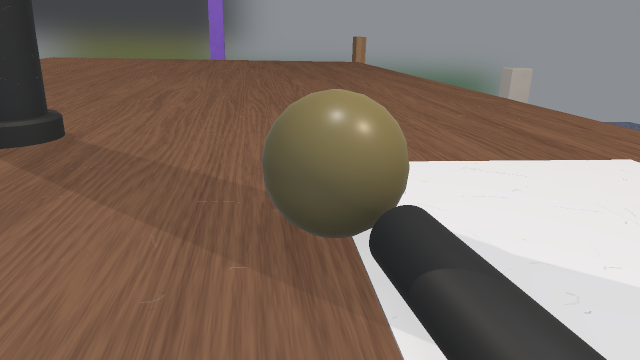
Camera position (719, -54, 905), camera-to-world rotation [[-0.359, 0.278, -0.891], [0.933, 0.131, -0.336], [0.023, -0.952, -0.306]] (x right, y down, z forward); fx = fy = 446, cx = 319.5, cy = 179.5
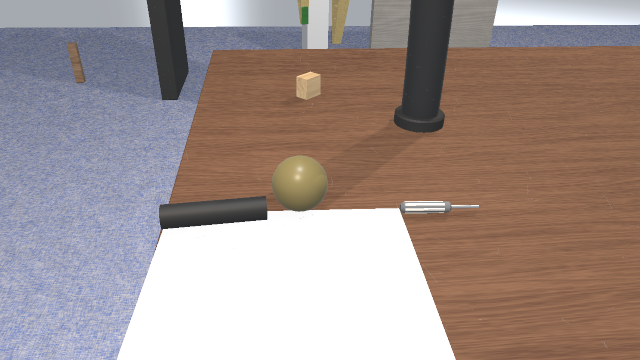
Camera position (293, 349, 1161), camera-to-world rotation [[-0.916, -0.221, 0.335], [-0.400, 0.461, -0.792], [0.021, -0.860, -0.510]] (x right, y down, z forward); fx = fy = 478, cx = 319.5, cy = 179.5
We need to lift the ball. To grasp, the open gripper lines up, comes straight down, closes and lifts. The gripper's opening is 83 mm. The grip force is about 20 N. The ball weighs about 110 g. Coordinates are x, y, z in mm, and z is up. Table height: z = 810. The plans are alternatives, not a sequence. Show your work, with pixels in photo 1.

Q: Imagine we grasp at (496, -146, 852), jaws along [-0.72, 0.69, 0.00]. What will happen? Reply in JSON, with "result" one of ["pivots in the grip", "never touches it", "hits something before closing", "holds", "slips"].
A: Open fingertips: (233, 142) and (372, 131)
Their height above the table: 42 mm
Way in: clear.
The fingers overlap it by 13 mm from their tips.
They meet a corner or a slope.
That's too steep for friction to hold.
Answer: {"result": "slips"}

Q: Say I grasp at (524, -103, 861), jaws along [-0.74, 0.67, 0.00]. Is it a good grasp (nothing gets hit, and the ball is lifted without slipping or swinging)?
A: Open fingertips: (288, 145) and (442, 130)
Their height above the table: 51 mm
Way in: clear.
The fingers overlap it by 17 mm from their tips.
They meet a corner or a slope.
That's too steep for friction to hold.
Answer: No

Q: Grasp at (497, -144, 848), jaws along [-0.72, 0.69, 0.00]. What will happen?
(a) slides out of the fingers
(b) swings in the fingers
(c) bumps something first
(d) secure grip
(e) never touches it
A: Open fingertips: (236, 150) and (375, 138)
Their height above the table: 38 mm
Way in: clear.
The fingers overlap it by 20 mm from their tips.
They meet a corner or a slope.
That's too steep for friction to hold.
Answer: a

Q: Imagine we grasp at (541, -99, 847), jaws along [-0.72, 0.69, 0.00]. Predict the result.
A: Open fingertips: (276, 190) and (444, 169)
Their height above the table: 37 mm
Way in: clear.
The fingers overlap it by 21 mm from their tips.
They only catch its edge, so the first finger pushes it aside.
Answer: A finger catches its edge, and pushes it aside.
